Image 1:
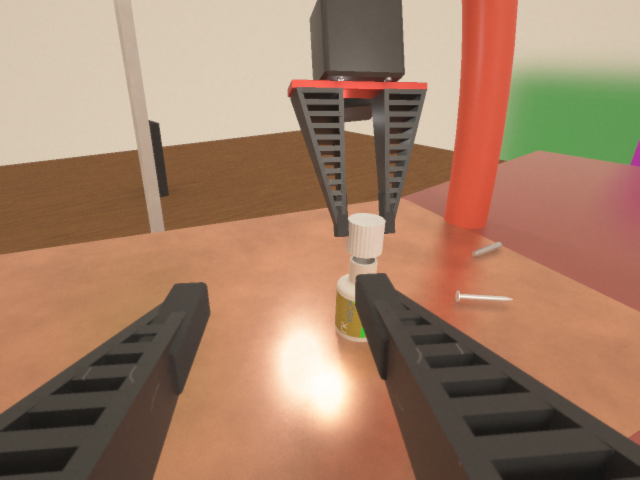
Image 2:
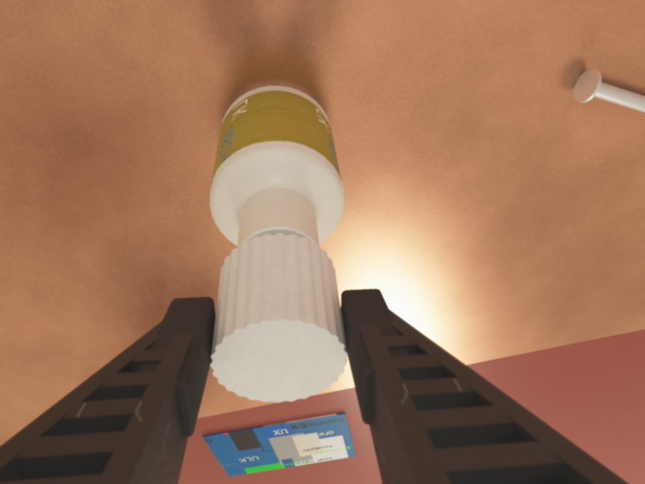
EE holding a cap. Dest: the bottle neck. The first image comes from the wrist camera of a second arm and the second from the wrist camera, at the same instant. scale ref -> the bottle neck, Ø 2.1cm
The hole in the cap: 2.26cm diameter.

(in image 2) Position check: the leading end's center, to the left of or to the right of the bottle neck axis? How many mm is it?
left, 0.2 mm
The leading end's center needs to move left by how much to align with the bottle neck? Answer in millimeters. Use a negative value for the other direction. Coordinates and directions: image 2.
-0.2
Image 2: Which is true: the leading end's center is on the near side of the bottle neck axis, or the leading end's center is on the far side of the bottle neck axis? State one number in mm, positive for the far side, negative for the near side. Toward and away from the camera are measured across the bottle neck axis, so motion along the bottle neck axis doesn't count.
-1.0
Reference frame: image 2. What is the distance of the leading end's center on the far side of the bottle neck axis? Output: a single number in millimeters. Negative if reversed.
-1.0
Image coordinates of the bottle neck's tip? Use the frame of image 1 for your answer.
[363, 259]
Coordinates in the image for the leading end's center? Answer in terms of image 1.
[363, 250]
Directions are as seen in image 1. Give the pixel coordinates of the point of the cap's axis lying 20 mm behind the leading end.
[366, 225]
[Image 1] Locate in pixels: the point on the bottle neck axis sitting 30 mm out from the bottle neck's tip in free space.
[366, 222]
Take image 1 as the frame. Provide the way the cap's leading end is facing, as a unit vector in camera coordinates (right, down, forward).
[-0.03, 0.91, 0.42]
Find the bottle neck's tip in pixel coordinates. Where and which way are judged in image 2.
[278, 260]
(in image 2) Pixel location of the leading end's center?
[278, 277]
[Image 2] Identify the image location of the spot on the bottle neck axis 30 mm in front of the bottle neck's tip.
[280, 359]
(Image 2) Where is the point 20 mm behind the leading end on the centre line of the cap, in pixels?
[279, 345]
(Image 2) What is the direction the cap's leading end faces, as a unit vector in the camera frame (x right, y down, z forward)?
[-0.08, -0.65, 0.76]
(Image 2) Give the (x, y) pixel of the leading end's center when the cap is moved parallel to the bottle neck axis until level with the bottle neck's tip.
[278, 257]
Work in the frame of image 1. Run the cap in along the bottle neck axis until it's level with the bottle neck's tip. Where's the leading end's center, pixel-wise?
[363, 258]
